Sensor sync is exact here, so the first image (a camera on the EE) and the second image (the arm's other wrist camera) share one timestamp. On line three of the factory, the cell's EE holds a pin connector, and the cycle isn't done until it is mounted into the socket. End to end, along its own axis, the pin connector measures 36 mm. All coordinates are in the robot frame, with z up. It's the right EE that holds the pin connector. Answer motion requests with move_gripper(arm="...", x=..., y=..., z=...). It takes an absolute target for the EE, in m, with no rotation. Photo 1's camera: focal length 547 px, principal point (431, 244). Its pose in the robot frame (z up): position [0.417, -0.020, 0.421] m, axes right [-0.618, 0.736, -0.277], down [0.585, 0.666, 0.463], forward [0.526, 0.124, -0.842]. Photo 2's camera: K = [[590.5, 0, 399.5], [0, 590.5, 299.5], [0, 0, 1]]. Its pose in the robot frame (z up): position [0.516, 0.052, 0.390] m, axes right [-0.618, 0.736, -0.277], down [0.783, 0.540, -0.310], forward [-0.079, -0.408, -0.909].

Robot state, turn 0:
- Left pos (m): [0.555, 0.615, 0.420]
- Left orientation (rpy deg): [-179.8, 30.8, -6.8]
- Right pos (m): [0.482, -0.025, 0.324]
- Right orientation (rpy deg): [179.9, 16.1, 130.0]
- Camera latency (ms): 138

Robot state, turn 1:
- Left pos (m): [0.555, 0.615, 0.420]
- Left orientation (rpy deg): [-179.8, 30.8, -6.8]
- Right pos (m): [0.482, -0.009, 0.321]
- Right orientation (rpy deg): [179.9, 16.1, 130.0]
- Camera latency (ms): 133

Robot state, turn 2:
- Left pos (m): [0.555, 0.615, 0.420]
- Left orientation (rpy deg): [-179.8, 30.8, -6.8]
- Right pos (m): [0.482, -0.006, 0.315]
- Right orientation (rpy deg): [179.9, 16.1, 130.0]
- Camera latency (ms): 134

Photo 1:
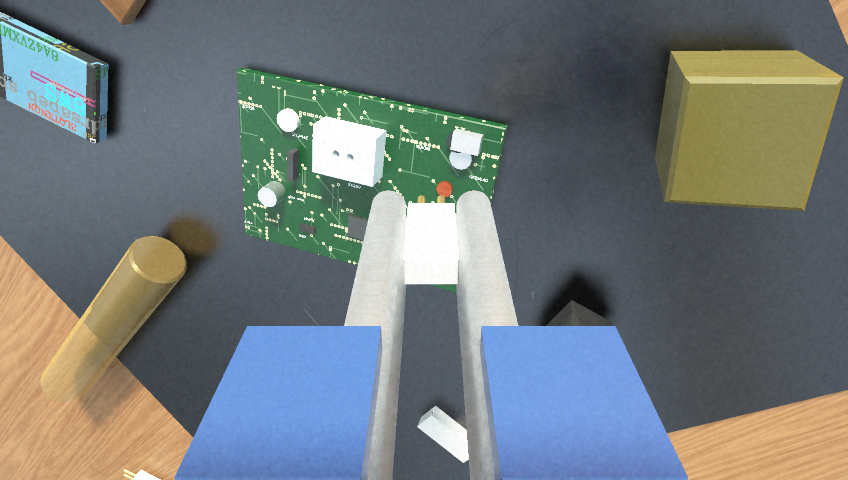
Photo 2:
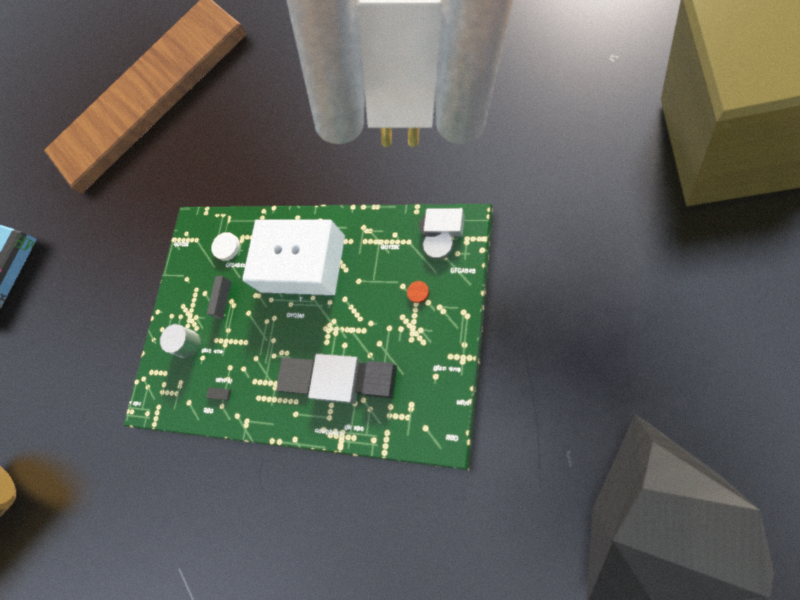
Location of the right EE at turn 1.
[0.482, -0.009, 0.321]

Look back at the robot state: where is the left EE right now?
[0.555, 0.615, 0.420]

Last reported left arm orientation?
[-179.8, 30.8, -6.8]

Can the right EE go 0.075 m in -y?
move_gripper(arm="right", x=0.482, y=-0.081, z=0.315)

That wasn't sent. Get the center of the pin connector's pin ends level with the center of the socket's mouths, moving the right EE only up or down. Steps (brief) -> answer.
Now at [0.482, -0.006, 0.315]
Move by [0.000, 0.000, -0.033]
x: 0.482 + 0.000 = 0.482
y: -0.006 + 0.000 = -0.006
z: 0.315 - 0.033 = 0.282
Answer: move_gripper(arm="right", x=0.482, y=-0.006, z=0.282)
